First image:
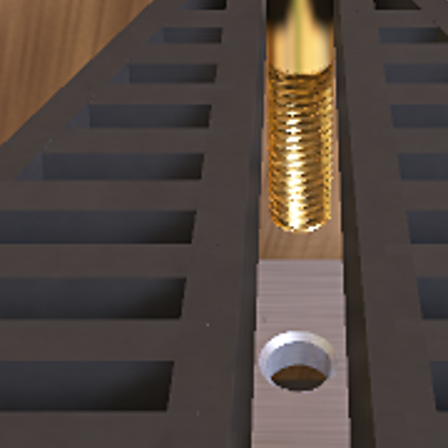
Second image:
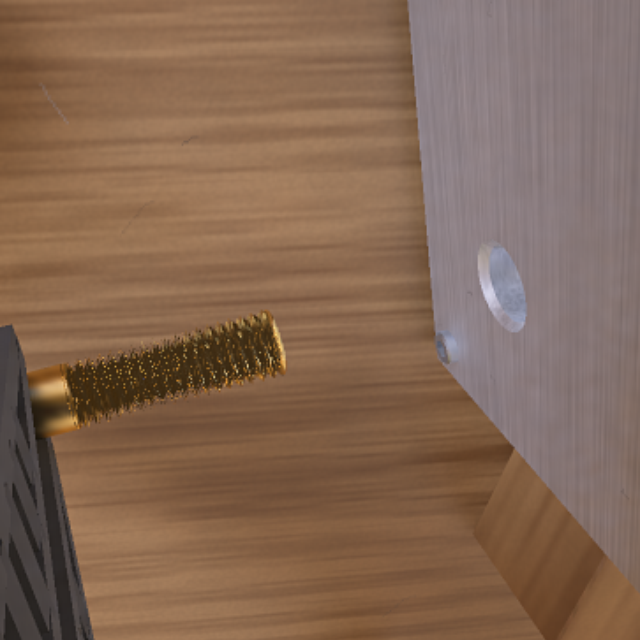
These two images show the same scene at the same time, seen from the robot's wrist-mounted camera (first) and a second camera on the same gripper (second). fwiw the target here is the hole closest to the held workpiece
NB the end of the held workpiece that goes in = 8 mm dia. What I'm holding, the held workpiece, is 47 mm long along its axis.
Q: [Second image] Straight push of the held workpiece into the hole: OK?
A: Yes. It's lined up and straight, so slide it straight in.
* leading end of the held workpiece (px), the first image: (299, 213)
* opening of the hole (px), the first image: (298, 361)
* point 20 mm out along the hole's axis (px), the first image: (298, 251)
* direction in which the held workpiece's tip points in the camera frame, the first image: [0.00, 0.86, 0.52]
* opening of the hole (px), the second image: (500, 285)
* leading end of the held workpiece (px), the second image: (276, 341)
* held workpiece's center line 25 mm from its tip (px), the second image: (64, 397)
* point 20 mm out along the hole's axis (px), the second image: (329, 331)
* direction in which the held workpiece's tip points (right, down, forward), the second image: [0.97, -0.26, -0.01]
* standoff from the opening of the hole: 26.0 mm
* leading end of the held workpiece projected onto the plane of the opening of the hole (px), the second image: (498, 282)
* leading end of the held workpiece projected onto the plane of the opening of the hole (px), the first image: (299, 358)
